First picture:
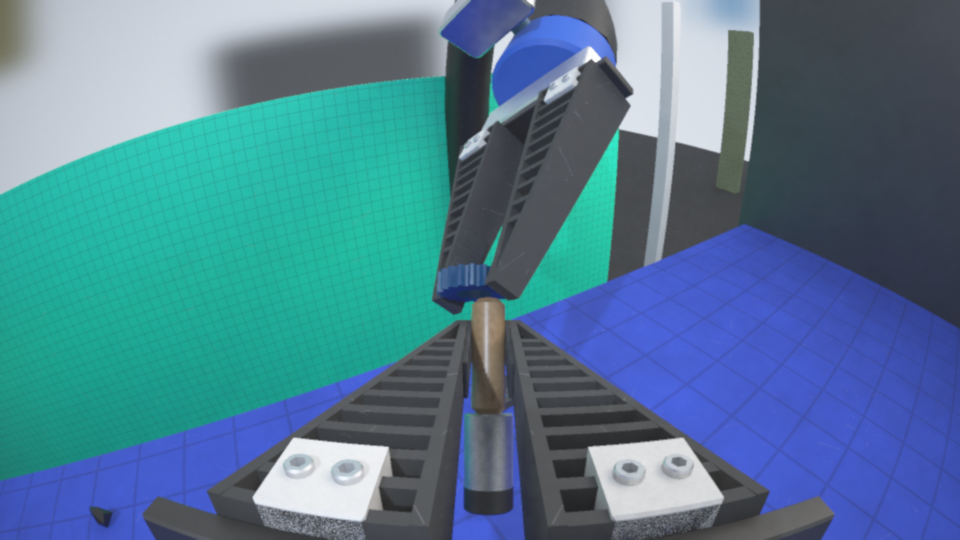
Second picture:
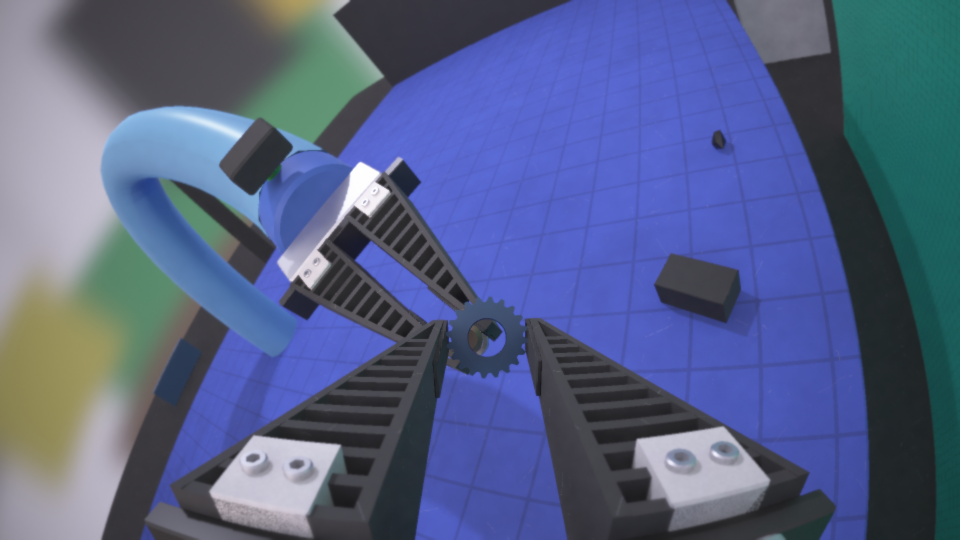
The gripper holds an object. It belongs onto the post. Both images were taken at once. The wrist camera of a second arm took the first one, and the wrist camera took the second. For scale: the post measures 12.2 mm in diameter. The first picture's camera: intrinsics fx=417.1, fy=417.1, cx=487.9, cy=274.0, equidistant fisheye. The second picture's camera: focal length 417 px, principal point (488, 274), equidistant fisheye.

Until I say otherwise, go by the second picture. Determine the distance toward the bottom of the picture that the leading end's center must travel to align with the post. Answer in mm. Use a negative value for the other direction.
0.6
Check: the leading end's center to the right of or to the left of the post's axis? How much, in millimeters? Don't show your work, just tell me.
7.7 mm right
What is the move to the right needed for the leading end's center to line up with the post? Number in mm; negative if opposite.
-7.7
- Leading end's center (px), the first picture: (474, 294)
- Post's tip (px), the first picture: (488, 300)
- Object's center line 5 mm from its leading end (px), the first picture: (474, 281)
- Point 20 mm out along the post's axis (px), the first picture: (488, 248)
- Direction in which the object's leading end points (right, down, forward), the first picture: [0.00, 0.96, -0.28]
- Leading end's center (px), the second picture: (487, 337)
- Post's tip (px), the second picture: (466, 339)
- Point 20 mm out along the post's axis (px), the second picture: (463, 338)
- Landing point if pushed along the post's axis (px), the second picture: (487, 338)
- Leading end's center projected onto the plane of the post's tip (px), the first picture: (474, 303)
